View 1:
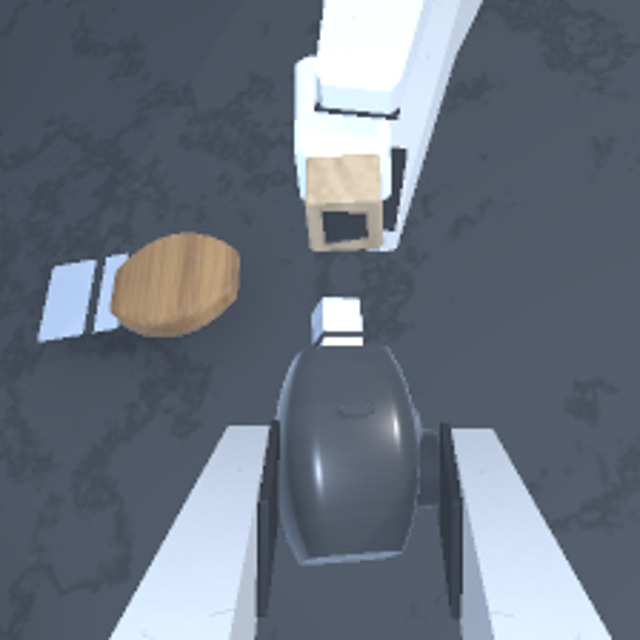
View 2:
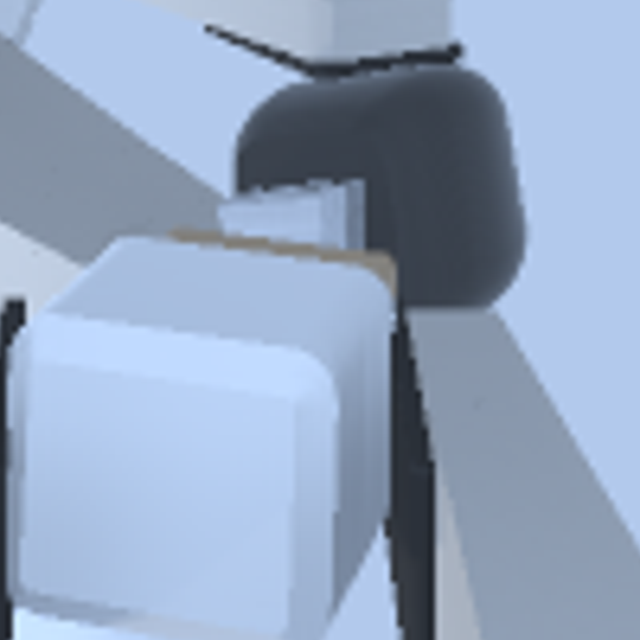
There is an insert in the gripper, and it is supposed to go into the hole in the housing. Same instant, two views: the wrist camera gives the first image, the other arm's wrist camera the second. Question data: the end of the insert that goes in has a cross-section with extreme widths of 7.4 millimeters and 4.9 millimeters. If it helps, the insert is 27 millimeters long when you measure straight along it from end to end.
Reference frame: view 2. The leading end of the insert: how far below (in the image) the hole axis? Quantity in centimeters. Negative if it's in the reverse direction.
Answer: -0.1
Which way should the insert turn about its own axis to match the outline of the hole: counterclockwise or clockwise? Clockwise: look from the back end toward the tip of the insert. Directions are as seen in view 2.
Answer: Counterclockwise
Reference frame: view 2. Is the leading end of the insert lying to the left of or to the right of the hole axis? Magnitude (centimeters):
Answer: 0.3 cm left
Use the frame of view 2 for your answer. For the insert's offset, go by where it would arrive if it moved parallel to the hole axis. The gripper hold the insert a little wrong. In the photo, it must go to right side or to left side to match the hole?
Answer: Right side
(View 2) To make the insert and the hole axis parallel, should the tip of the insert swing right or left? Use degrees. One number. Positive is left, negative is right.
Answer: -12.5
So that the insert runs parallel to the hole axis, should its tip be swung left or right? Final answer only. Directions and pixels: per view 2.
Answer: Right
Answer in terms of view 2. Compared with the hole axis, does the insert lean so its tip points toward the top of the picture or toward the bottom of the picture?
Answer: Up
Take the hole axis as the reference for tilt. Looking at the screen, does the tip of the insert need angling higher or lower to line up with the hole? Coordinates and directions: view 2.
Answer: Lower
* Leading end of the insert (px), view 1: (335, 304)
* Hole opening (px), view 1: (345, 226)
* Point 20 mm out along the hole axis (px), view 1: (348, 379)
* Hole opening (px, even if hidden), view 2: (278, 336)
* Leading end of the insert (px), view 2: (273, 244)
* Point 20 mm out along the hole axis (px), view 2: (353, 239)
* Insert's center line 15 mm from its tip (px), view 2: (374, 200)
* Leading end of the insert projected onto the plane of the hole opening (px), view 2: (221, 303)
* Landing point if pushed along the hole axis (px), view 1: (334, 214)
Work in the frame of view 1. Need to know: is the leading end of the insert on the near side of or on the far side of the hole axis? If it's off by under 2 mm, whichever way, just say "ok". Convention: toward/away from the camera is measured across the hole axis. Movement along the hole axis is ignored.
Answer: Near side
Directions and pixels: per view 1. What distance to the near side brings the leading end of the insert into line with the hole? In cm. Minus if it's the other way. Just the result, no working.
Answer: -0.3
